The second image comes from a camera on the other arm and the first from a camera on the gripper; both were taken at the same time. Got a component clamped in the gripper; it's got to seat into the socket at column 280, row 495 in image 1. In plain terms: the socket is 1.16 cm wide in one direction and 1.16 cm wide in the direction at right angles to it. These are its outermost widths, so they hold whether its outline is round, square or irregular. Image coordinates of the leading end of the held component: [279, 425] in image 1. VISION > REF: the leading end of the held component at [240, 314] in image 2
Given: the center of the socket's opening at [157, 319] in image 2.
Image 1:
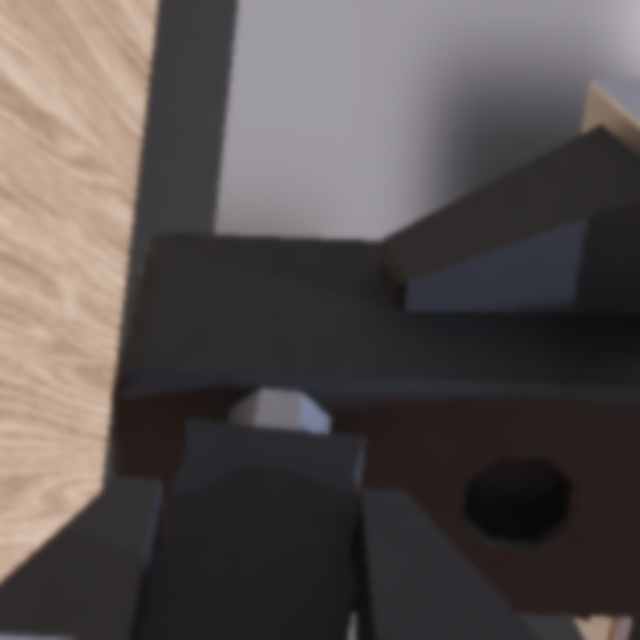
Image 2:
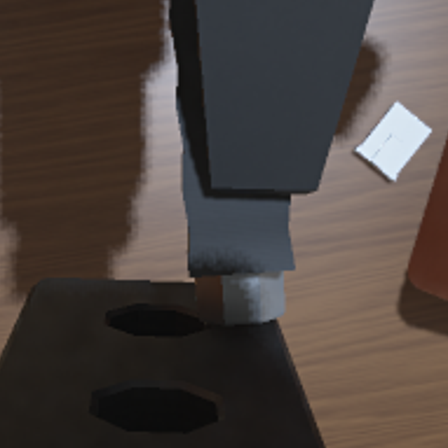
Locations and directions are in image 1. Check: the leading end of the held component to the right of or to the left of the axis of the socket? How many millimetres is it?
left, 0.2 mm
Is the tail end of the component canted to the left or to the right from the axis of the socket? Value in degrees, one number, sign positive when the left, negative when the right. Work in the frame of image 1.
5
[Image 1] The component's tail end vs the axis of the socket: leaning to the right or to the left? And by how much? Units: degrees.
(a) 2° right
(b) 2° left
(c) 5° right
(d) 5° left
d
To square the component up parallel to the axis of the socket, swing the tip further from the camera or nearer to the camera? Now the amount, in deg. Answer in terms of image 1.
further, 7°
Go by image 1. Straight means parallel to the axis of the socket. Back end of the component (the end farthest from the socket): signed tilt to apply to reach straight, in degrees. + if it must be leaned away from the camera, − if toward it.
-7°
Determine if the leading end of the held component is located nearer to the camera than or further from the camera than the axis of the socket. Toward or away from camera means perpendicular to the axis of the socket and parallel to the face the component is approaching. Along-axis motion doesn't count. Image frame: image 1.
nearer
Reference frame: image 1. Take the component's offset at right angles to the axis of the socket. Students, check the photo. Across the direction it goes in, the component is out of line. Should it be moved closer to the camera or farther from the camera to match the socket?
Farther
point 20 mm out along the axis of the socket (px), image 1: [276, 628]
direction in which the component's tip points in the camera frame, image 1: [0.11, -0.57, 0.82]
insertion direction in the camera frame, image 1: [0.03, -0.47, 0.88]
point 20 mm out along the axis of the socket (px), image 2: [163, 156]
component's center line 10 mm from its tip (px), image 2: [235, 234]
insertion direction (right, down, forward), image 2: [-0.03, 0.95, 0.30]
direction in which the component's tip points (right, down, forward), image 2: [0.08, 0.97, 0.22]
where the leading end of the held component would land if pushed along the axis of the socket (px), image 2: [240, 321]
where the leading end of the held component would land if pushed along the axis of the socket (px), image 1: [280, 420]
